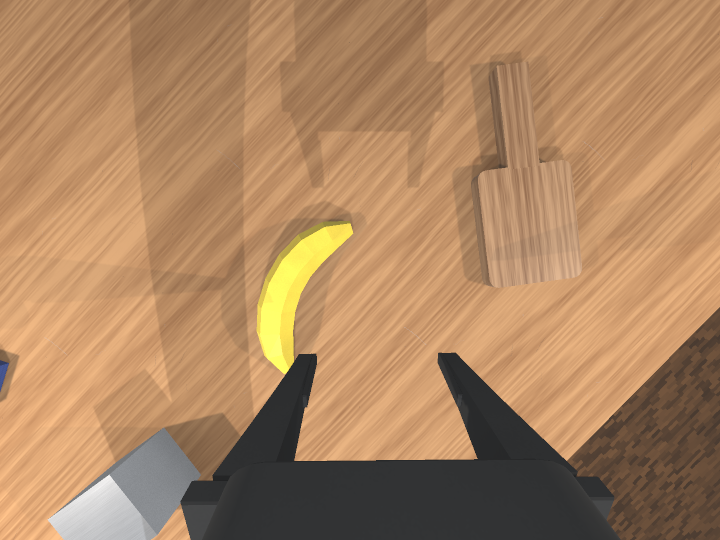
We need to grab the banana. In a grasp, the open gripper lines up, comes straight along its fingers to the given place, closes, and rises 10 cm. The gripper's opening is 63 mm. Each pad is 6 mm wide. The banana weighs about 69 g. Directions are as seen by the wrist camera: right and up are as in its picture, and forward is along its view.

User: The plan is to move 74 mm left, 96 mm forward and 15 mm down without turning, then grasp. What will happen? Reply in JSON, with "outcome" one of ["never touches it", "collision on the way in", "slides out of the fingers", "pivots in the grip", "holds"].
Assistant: {"outcome": "holds"}

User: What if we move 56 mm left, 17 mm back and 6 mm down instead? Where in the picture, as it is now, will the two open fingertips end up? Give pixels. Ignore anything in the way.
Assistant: (189, 382) and (327, 381)

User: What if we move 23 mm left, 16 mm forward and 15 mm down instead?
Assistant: (280, 375) and (389, 374)
